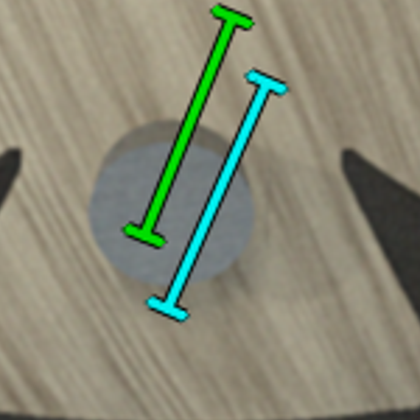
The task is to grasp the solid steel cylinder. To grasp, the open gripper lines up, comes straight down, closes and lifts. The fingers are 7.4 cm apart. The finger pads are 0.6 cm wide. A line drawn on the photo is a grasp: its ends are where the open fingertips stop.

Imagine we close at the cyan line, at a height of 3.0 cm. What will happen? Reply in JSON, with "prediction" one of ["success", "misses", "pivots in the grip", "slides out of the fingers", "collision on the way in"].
{"prediction": "misses"}
